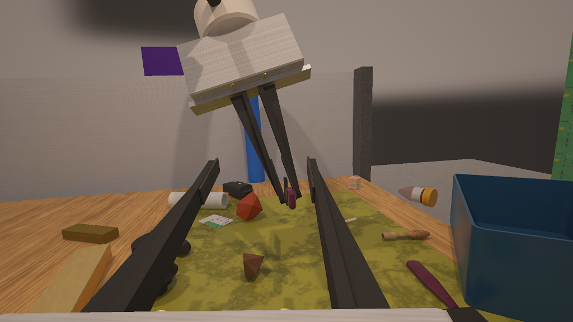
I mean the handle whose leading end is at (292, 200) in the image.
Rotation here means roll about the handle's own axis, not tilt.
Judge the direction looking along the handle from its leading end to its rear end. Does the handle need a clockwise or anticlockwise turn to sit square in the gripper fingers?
anticlockwise
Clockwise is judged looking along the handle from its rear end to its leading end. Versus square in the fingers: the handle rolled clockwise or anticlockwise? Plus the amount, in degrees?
anticlockwise, 16°
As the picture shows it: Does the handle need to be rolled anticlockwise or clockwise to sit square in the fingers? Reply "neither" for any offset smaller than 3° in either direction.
anticlockwise
